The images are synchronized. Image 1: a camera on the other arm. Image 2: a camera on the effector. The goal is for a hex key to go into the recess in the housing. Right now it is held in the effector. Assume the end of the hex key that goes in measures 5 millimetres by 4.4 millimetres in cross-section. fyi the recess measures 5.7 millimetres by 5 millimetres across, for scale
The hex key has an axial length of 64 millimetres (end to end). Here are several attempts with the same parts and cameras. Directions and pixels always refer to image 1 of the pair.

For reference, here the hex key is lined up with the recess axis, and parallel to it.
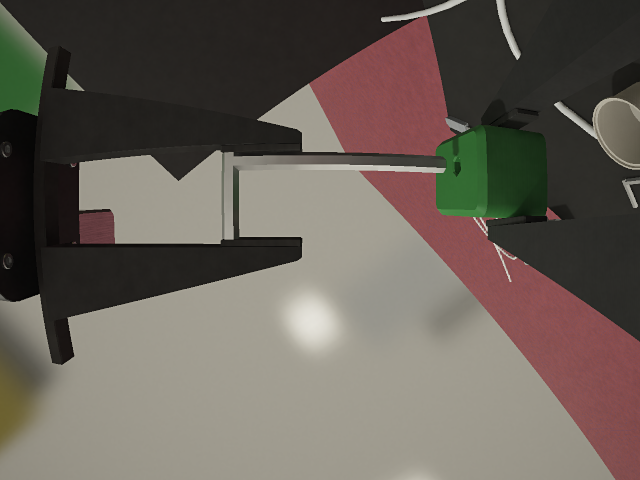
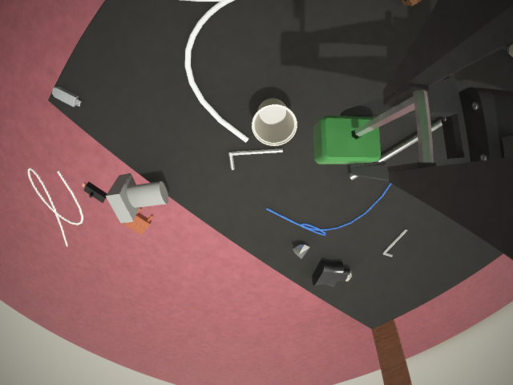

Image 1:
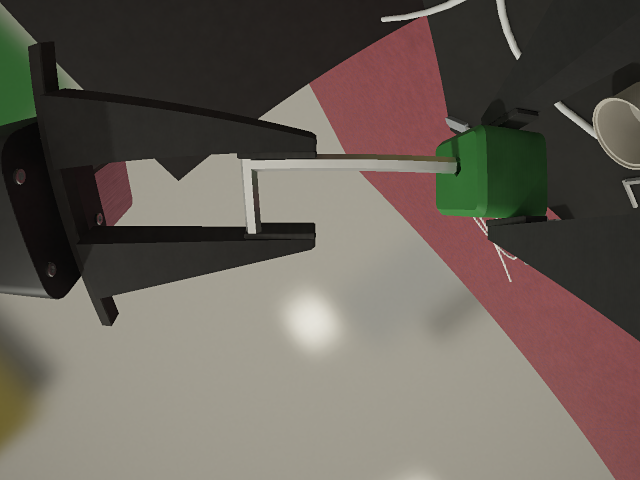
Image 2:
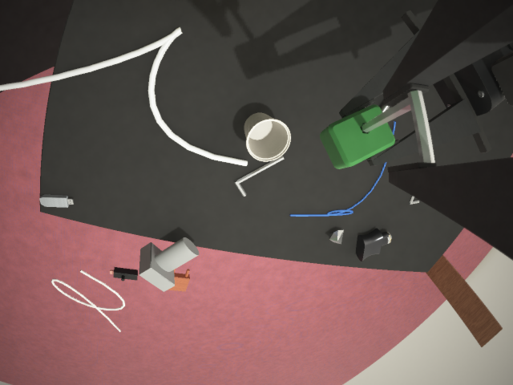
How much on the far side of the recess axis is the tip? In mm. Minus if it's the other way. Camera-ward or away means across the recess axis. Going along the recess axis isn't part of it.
0
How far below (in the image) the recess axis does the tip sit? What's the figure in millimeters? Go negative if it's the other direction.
0
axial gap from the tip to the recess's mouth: 0 mm

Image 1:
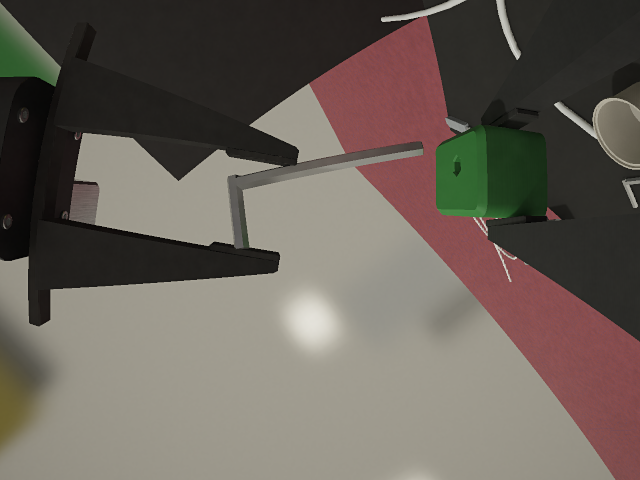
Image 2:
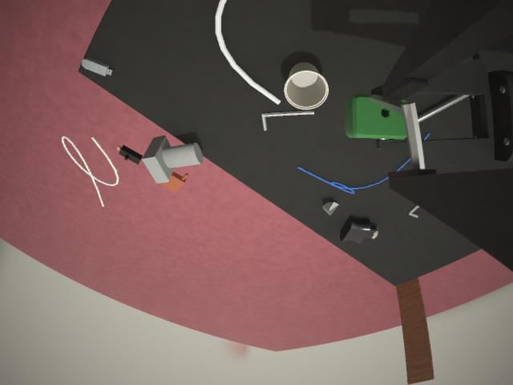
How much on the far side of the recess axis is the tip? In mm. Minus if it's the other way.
10
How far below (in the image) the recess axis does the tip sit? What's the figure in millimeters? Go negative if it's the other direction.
-5
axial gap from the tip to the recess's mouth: 8 mm
